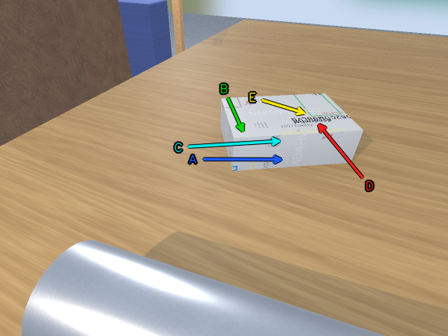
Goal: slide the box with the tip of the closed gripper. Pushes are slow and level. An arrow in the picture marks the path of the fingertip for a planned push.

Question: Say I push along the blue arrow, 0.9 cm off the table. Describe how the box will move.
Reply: It slides, and turns counterclockwise by about 25° (seen from above).
